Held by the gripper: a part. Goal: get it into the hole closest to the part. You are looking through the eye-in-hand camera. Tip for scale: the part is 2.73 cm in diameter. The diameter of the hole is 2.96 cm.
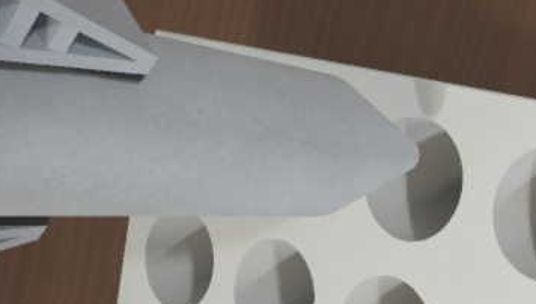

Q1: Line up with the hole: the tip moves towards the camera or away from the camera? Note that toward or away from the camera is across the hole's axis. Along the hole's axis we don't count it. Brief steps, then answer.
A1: Tip at (406, 154), hole at (411, 179)
Gap along the axis ≈ 8.4 mm
Pushed straight in, it lands at (431, 157)
Its miss has a component of 18.4 px towards the camera
Scale that way ≈ 3.39 px/mm
Offset = 18.4 / 3.39 = 5.4 mm
So: away
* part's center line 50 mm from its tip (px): (190, 130)
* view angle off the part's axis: 42°
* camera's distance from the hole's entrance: 18.2 cm
